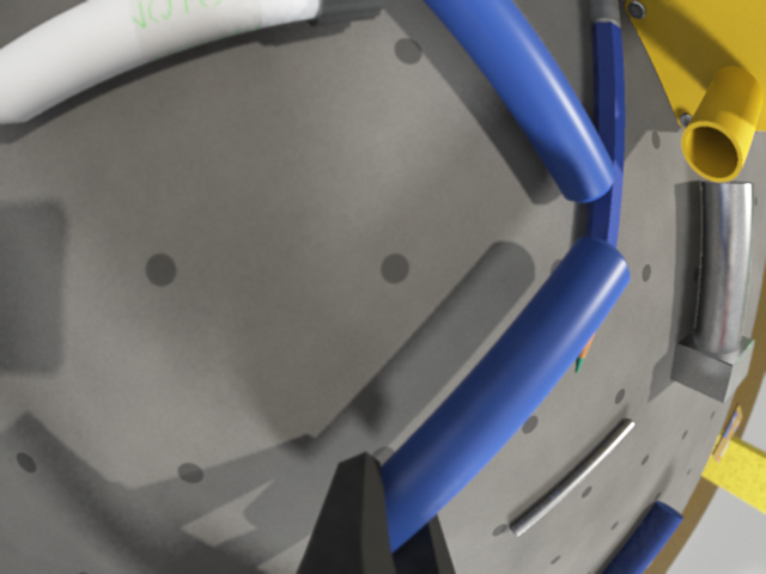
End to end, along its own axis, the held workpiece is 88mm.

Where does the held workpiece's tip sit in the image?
(605, 256)
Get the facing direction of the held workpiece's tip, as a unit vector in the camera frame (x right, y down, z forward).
[0.68, -0.73, 0.08]
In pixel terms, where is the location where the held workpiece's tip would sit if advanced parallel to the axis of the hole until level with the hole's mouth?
(675, 152)
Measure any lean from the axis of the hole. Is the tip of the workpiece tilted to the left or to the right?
The tip is tilted to the left.
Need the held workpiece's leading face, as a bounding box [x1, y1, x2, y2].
[584, 237, 627, 274]
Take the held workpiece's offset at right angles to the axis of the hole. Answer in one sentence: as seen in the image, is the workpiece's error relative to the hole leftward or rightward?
Its error is leftward.
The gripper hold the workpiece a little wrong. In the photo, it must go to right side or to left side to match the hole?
Right side
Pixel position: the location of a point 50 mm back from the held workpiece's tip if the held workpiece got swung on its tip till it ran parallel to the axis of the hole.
(453, 431)
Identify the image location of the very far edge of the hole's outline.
(700, 171)
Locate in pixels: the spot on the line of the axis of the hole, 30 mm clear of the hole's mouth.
(674, 223)
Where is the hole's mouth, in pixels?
(711, 152)
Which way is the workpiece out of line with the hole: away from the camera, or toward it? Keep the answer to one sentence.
It is out of line away from the camera.
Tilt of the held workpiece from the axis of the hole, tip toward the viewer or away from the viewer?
Toward
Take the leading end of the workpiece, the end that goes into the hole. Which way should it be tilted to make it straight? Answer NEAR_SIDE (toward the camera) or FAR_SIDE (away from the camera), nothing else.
FAR_SIDE
